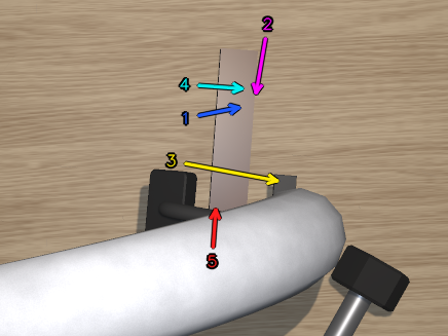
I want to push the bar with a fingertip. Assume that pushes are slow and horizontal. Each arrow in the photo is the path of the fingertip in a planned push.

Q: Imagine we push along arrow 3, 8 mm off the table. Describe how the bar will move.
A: It slides, and turns counterclockwise by about 40° (seen from above).
